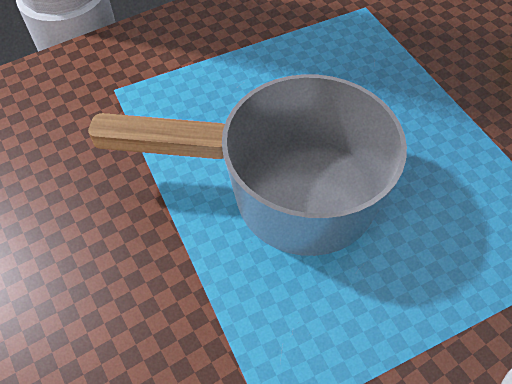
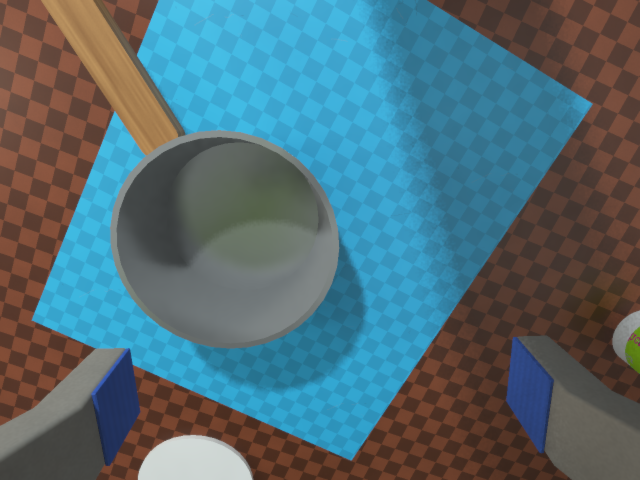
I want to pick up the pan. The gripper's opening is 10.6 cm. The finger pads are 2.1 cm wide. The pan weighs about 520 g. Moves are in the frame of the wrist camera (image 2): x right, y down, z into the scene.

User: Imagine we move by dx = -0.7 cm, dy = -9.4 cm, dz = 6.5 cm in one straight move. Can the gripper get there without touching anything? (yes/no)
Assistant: yes

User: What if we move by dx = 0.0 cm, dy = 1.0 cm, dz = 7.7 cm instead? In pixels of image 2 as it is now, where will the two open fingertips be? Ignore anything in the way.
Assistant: (204, 350) and (438, 343)

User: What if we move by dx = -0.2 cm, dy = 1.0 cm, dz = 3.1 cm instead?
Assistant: (165, 382) and (466, 373)

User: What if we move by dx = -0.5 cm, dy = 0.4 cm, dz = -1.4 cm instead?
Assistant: (95, 415) and (513, 402)

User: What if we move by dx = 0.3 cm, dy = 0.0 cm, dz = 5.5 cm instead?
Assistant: (197, 338) and (459, 330)

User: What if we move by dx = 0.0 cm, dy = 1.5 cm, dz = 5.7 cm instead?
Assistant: (192, 373) and (451, 365)

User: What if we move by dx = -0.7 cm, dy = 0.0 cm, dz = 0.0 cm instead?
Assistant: (110, 381) and (483, 370)

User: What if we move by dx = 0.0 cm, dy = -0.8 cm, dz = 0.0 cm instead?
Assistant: (135, 353) and (509, 342)

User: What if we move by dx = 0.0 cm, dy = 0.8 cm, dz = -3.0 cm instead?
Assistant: (79, 461) and (567, 446)
